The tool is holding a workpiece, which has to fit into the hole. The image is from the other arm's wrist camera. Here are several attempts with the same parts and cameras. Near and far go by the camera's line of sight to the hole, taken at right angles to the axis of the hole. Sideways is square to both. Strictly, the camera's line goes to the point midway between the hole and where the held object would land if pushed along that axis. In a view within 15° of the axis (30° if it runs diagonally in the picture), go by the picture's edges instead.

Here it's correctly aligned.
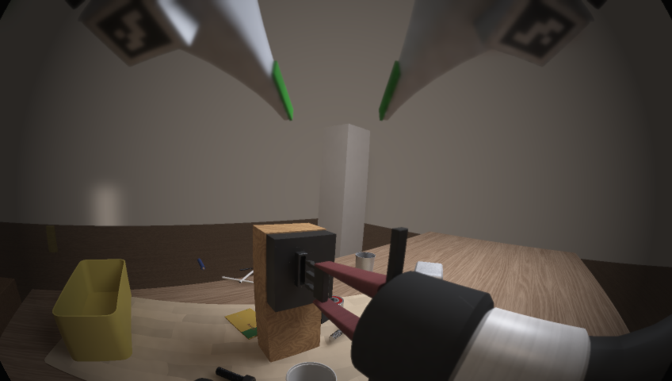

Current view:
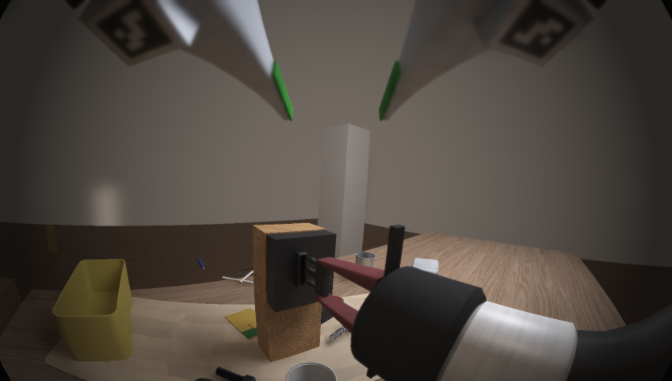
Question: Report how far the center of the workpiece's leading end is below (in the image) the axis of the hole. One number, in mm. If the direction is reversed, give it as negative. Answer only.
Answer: -3.7
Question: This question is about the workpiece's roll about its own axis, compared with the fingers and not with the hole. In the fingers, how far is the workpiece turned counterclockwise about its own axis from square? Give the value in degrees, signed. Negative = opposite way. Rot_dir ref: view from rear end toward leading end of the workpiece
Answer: -2
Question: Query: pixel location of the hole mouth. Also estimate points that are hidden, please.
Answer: (302, 270)
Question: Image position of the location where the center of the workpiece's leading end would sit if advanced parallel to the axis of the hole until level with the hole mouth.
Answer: (308, 270)

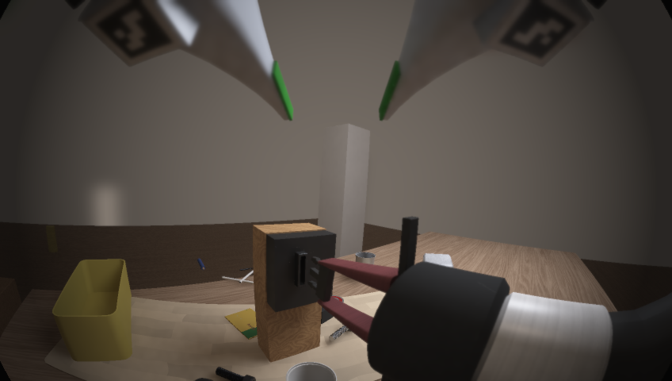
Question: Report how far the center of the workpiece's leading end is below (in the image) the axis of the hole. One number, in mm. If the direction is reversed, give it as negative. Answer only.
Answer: -5.1
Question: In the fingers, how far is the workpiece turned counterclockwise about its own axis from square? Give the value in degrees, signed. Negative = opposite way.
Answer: -6
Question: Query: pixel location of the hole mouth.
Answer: (302, 270)
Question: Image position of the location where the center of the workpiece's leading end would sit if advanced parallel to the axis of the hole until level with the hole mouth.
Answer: (302, 264)

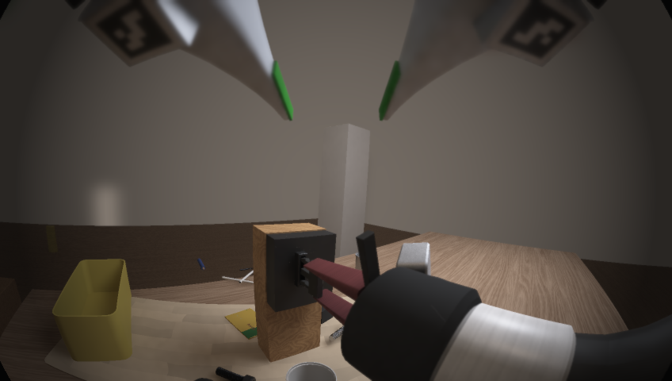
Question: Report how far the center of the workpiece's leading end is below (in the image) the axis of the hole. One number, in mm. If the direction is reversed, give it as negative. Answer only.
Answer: 0.0
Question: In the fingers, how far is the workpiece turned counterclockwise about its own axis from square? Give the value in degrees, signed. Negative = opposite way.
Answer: -19
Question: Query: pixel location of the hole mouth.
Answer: (302, 270)
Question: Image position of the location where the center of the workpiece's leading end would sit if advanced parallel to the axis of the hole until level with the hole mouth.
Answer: (302, 270)

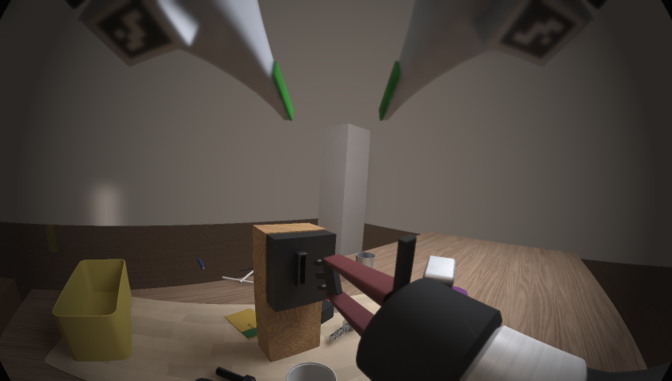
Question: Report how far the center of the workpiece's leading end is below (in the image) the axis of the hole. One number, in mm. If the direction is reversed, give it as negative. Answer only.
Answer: -4.2
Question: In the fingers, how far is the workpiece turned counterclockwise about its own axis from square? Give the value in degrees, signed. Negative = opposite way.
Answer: -10
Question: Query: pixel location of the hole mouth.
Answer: (302, 270)
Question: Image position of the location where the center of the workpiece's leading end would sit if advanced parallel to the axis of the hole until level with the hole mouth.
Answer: (309, 270)
